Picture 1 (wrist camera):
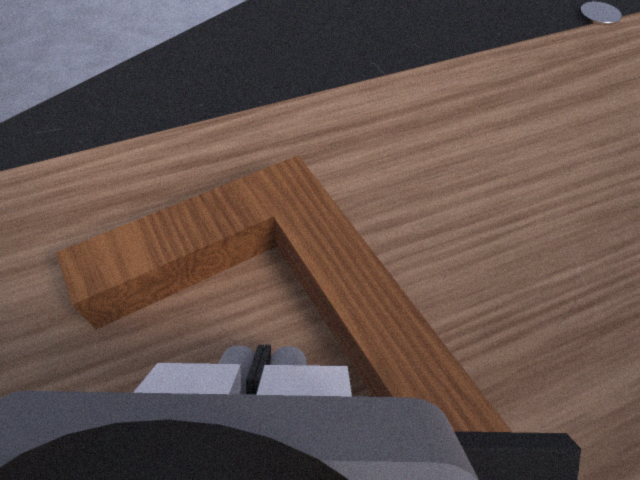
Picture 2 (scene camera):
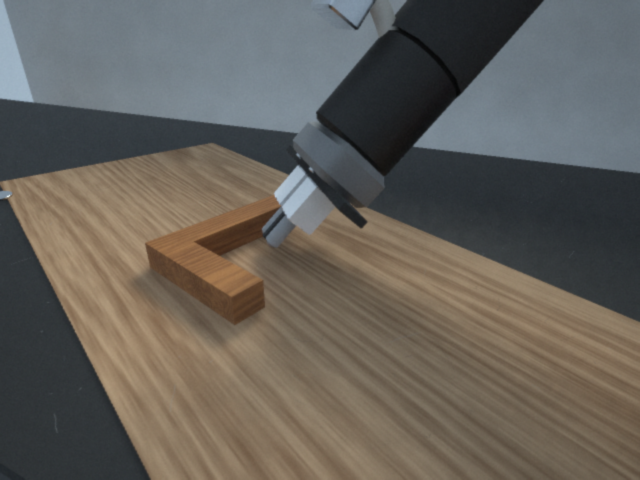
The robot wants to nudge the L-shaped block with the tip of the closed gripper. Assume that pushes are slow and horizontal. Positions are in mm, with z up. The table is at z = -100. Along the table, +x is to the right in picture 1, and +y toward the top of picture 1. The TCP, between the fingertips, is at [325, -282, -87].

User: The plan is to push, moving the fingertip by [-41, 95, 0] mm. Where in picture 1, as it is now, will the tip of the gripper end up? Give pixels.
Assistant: [185, 146]

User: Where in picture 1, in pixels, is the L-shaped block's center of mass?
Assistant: [285, 277]

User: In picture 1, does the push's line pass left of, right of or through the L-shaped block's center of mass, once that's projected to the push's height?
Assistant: Left of it

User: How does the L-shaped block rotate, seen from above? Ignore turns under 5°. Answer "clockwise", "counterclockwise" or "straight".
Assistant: clockwise
